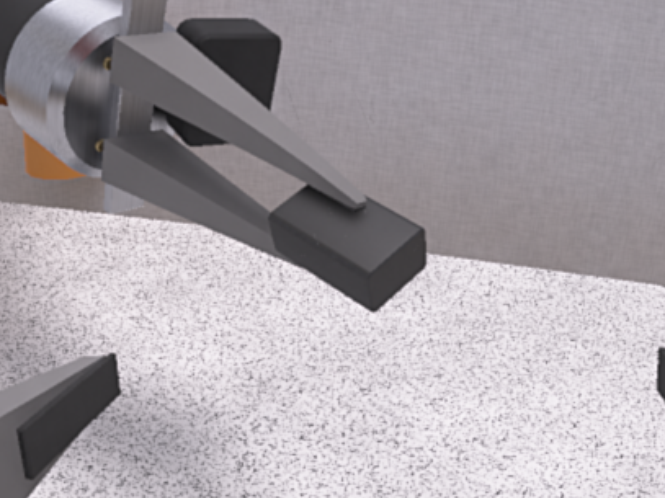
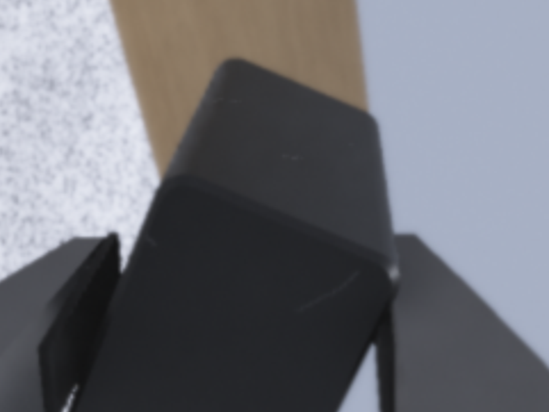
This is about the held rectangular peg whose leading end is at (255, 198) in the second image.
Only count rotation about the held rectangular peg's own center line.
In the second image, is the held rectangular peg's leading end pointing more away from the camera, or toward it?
away
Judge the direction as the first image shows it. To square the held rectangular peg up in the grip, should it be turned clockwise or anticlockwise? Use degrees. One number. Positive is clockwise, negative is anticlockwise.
24.6
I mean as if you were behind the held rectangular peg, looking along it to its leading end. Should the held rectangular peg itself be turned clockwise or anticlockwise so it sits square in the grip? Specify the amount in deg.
anticlockwise, 24.6°
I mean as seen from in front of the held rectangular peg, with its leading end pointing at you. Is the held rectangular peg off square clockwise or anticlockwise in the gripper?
anticlockwise
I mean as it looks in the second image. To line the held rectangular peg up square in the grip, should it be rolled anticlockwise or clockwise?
anticlockwise
